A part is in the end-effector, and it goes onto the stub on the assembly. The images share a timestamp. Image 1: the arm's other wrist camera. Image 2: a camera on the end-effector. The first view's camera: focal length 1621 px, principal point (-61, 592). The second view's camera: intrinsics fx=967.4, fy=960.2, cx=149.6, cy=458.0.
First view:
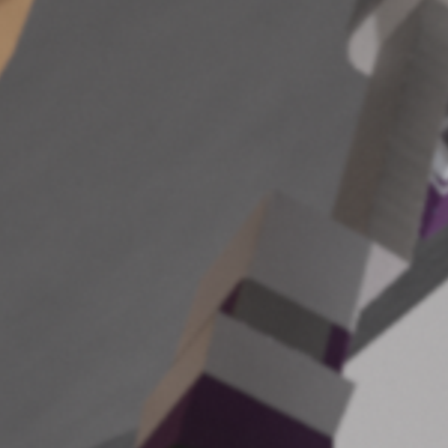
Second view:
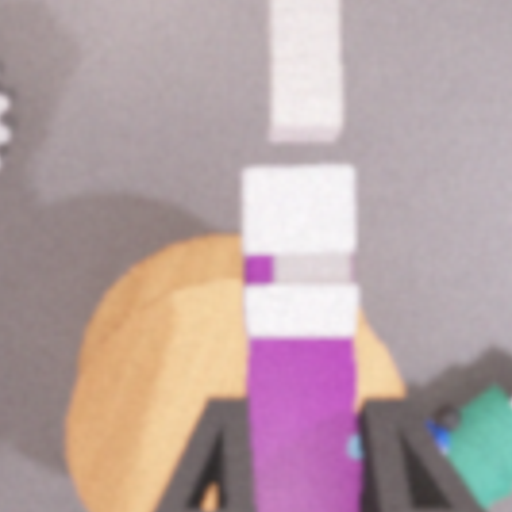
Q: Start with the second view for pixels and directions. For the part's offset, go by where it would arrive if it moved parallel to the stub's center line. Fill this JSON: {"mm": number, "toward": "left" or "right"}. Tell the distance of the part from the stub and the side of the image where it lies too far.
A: {"mm": 1, "toward": "left"}
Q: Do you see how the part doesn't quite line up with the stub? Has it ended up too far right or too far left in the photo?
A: It's ended up too far left.
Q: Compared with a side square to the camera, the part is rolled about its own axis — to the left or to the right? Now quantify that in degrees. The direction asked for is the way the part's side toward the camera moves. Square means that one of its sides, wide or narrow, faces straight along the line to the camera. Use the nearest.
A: 5° right
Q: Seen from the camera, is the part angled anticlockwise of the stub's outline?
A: Yes
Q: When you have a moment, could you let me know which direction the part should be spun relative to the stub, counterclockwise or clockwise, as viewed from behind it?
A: Clockwise
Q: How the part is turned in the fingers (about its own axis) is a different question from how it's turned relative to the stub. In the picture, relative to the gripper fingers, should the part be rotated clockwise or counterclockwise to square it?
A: It should be rotated clockwise.
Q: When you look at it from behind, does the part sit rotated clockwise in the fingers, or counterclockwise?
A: counterclockwise
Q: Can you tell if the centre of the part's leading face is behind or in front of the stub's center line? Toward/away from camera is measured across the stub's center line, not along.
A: Behind
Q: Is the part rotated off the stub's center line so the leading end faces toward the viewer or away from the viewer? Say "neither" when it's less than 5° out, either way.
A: neither
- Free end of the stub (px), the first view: (358, 277)
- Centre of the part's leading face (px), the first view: (285, 262)
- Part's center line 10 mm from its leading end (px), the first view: (260, 345)
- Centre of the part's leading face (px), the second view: (294, 182)
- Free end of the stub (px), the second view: (304, 133)
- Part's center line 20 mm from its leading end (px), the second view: (297, 334)
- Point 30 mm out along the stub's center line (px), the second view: (308, 375)
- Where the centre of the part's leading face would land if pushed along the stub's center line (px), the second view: (294, 157)
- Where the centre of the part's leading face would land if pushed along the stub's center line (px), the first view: (293, 236)
